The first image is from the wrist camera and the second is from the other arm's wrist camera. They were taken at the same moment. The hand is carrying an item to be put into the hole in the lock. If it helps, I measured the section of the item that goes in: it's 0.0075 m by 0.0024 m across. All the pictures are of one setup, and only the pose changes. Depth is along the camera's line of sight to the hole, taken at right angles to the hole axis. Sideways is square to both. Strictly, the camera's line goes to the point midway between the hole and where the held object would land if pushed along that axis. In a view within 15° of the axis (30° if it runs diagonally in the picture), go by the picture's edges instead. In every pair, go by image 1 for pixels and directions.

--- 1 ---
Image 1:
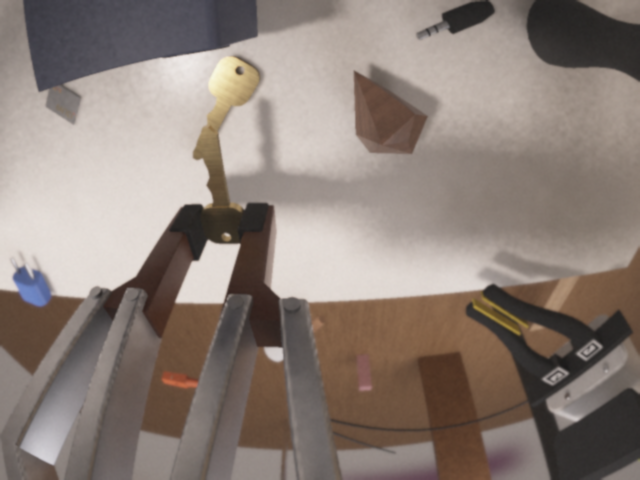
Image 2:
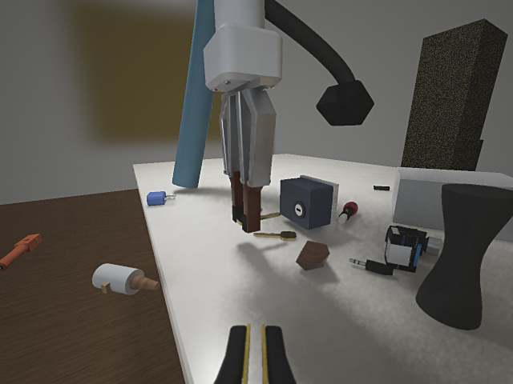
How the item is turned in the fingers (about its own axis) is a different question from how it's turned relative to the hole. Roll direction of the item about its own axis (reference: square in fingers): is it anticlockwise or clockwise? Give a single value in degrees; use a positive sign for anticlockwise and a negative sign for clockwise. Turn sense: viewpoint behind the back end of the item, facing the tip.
0

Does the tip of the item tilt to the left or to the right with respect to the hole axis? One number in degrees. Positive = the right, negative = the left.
0

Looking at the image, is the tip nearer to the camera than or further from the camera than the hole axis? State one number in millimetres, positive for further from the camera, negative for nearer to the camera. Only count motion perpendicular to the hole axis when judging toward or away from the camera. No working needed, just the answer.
0.0

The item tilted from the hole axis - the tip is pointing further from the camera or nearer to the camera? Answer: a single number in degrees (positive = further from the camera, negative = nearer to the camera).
0

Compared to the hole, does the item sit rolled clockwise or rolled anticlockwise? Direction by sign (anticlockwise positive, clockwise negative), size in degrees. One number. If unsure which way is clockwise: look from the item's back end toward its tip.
0

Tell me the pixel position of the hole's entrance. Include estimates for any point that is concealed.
x=196, y=51

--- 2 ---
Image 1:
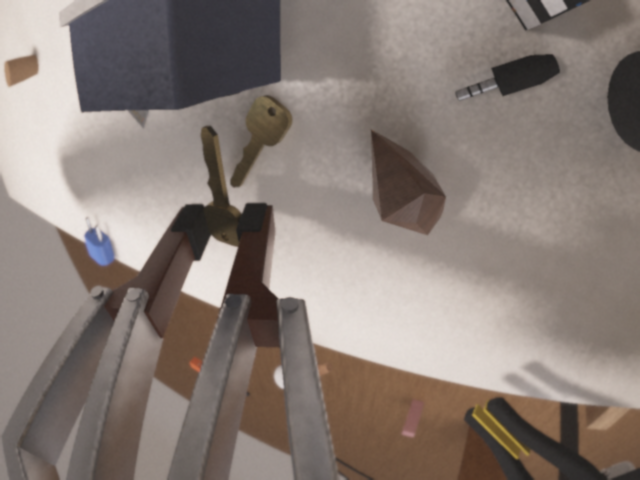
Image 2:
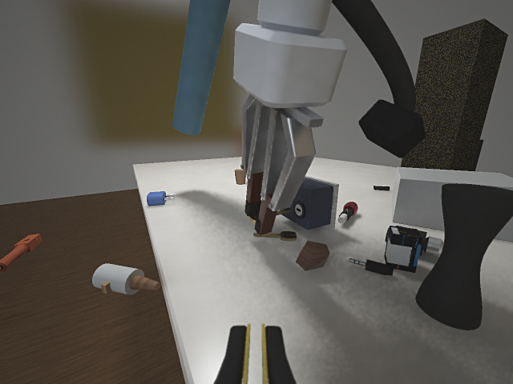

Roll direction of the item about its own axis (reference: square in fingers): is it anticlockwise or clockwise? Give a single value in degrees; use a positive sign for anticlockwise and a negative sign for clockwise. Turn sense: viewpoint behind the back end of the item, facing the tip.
24

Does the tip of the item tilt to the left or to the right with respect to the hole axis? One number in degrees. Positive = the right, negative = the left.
-2

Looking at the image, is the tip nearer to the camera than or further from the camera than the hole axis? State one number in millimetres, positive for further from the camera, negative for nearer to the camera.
-1.1

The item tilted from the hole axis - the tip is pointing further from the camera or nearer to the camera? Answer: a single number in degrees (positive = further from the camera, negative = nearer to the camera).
-3

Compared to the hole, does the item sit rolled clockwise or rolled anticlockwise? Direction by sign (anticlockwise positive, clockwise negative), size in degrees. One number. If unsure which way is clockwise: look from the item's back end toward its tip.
0

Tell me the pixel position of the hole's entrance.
x=210, y=94

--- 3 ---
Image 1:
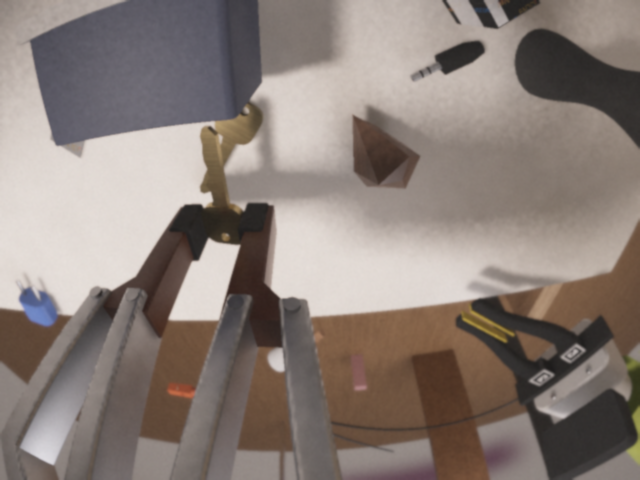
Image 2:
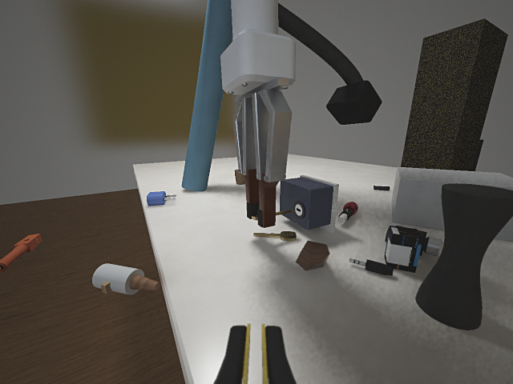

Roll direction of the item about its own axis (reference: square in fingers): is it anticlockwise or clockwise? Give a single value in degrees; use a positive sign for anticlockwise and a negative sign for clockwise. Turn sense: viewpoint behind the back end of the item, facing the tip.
9

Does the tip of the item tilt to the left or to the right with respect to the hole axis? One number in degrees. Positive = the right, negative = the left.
0

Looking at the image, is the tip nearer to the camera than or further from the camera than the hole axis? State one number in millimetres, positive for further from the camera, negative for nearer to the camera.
-0.1

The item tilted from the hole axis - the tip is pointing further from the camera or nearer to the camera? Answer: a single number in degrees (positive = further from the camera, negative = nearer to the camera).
0

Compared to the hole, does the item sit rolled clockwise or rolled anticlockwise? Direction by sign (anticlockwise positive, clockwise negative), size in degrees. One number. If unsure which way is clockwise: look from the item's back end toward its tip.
12

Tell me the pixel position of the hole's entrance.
x=206, y=102

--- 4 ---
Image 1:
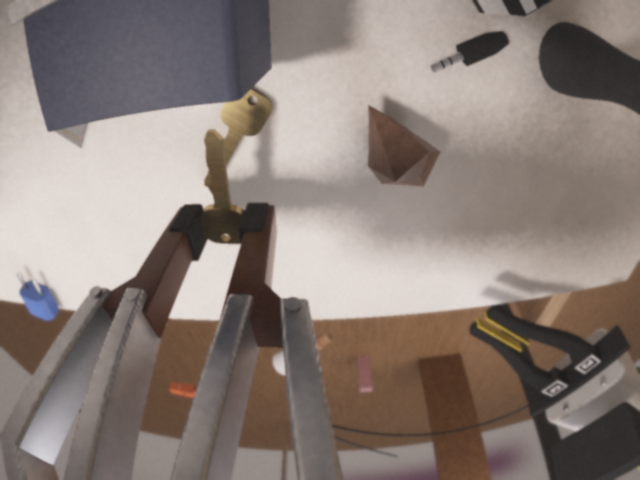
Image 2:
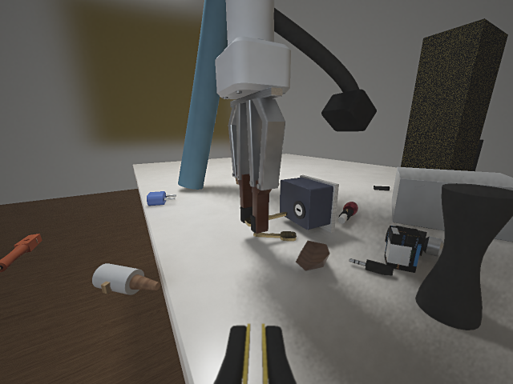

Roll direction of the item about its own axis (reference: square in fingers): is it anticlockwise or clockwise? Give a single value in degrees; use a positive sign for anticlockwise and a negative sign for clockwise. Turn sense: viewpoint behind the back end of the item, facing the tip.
0

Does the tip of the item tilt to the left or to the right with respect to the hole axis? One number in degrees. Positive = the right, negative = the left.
2

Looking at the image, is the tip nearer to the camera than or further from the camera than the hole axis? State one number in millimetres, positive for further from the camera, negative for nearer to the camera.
2.8

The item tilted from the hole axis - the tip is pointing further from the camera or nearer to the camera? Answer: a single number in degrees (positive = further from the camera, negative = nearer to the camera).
-5

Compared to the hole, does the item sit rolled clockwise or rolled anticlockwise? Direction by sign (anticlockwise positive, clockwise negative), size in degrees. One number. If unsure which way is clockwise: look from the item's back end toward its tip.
0

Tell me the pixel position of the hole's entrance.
x=210, y=87
